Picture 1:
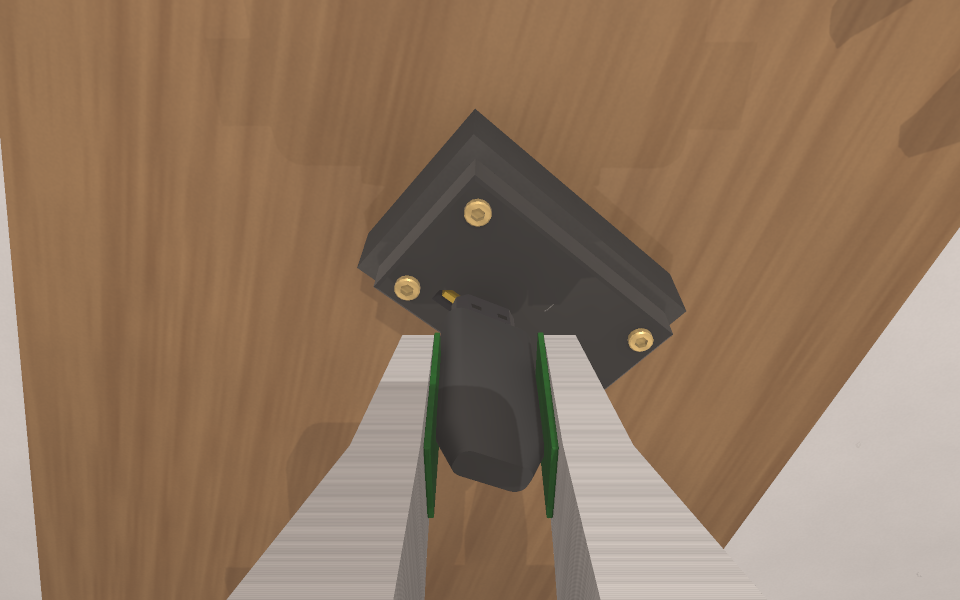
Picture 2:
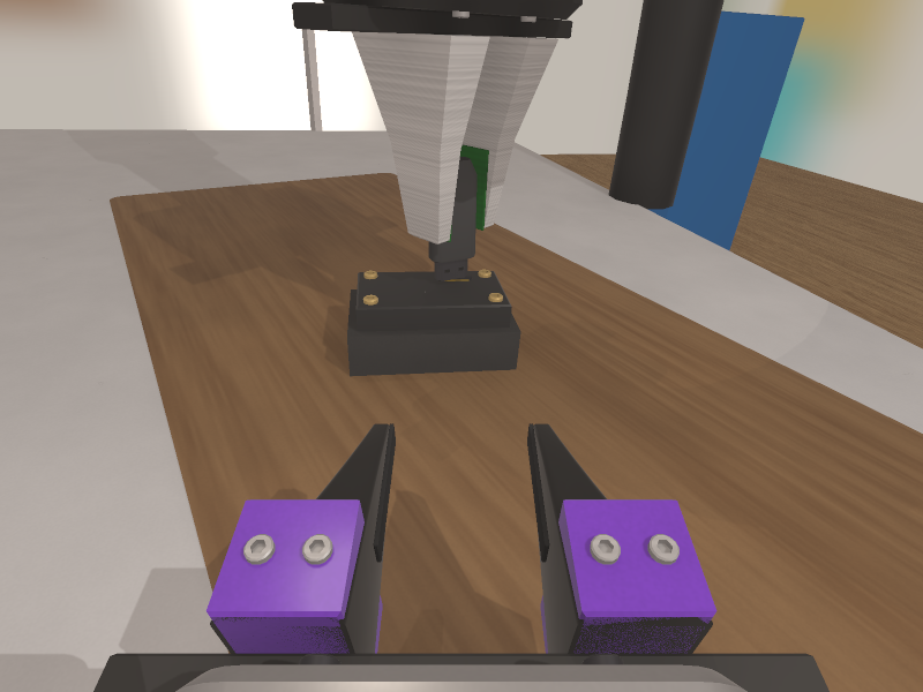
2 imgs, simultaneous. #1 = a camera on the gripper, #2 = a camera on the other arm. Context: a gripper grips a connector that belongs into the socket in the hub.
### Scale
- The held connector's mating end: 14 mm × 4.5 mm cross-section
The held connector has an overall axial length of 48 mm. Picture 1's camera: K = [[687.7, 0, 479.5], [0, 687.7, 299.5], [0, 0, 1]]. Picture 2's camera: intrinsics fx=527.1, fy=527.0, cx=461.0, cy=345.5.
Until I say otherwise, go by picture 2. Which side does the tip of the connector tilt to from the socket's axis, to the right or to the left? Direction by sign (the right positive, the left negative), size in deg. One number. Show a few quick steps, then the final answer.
Tip at (451, 277)
20 mm back along its center line: (452, 231)
If it were straight, that would be at (453, 231)
The difference has a component of 1.8 px to the left
At about 2.51 px/mm, that's 1.8 / 2.51 = 0.7 mm
Its rear end leans asin(0.7 / 20) = 2° that way, so its tip points to the right
Answer: 2
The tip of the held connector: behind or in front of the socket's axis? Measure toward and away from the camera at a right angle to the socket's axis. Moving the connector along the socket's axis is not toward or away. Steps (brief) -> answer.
Picture 2: tip at (451, 277), socket at (456, 278)
Picture 1: tip at (484, 308), socket at (462, 309)
Let g be the gap along the axis, d the offset away from picture 2's camera, and s the offset to the right in picture 2
s ≈ -1.8 mm
In picture 2 it looks 0.5 mm out along the axis: 0.92 g + 0.4 d = 0.5
In picture 1 it looks 4.7 mm across the axis (right is positive): -0.71 d - 0.7 s = 4.7
Solving: g = 2.7 mm, d = -4.8 mm
Answer: In front
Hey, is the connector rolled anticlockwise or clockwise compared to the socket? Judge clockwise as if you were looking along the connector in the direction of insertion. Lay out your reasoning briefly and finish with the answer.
Across its tip, its midline runs from (436, 280) to (467, 274)
Matched to the socket, that would run from (435, 278) to (468, 276)
So it's rolled about 15° anticlockwise
Answer: Anticlockwise
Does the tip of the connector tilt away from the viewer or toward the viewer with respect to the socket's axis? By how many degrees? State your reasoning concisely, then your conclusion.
If it were straight, the connector would be seen about 67° from end-on
It's seen about 66° from end-on
Its rear end leans 67 - 66 = 1° toward the viewer, so its tip points away from the viewer
Answer: 1° away
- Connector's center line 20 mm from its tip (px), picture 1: (487, 365)
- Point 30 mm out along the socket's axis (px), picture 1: (457, 395)
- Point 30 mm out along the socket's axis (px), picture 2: (459, 209)
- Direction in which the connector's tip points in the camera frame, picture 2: [-0.01, 0.85, 0.52]
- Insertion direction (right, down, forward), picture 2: [-0.05, 0.86, 0.51]
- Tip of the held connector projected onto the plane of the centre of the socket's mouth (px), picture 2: (451, 283)
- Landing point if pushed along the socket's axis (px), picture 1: (484, 302)
